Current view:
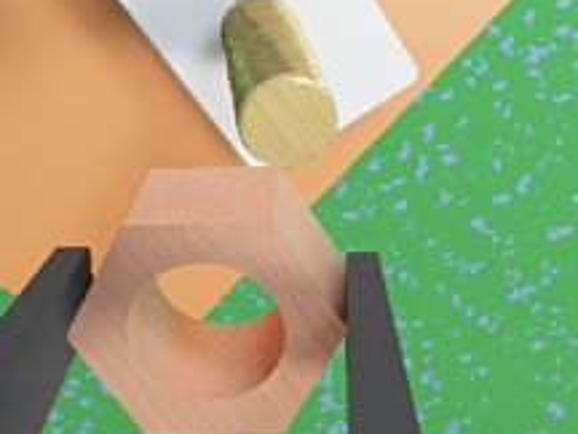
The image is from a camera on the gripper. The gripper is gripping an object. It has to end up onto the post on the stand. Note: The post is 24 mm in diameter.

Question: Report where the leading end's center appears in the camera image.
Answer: (222, 265)
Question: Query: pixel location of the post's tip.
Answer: (289, 124)
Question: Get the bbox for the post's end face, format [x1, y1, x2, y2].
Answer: [241, 80, 335, 166]
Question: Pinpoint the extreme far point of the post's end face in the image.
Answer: (296, 165)
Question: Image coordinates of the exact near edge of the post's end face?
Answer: (281, 81)
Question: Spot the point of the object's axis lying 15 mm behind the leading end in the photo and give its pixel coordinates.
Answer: (211, 314)
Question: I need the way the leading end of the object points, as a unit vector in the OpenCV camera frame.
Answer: [0.01, -0.31, 0.95]
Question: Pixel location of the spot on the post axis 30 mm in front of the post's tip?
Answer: (309, 191)
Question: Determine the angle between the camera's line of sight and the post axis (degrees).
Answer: 27.2°
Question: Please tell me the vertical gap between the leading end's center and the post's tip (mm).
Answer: 45 mm
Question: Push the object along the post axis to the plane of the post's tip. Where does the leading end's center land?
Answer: (210, 149)
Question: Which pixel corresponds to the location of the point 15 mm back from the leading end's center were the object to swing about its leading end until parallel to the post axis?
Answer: (228, 319)
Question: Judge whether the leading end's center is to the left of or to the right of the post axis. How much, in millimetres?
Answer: Left, 19 mm
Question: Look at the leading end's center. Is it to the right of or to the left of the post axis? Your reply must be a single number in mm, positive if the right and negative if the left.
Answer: -19
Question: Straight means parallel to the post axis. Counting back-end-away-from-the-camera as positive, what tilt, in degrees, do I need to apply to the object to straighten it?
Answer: 6.4 degrees
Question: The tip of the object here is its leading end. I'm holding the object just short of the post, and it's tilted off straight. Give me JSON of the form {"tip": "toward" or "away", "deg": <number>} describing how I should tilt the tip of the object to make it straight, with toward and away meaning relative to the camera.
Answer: {"tip": "toward", "deg": 6.4}
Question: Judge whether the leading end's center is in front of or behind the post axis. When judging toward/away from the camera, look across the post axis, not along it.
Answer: Behind
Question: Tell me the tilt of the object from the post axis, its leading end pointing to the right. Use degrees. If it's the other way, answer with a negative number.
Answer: 9.5
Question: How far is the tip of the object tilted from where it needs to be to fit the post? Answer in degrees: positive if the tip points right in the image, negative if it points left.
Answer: +9.5°
